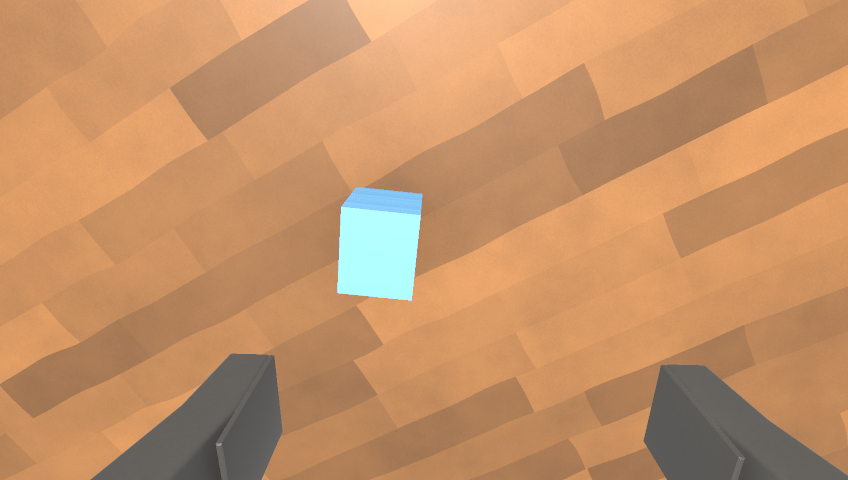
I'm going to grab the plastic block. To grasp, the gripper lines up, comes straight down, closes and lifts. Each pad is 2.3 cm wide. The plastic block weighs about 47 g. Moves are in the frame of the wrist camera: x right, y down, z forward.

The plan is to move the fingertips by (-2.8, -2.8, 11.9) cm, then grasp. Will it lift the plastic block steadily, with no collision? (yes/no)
yes

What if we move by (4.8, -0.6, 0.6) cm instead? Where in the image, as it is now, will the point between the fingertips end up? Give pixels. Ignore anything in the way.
(648, 368)

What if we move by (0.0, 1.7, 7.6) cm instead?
(447, 374)

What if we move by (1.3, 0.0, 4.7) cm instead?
(488, 350)

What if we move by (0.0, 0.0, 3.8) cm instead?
(453, 357)

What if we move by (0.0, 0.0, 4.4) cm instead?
(452, 352)

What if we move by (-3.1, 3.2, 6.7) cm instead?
(373, 418)
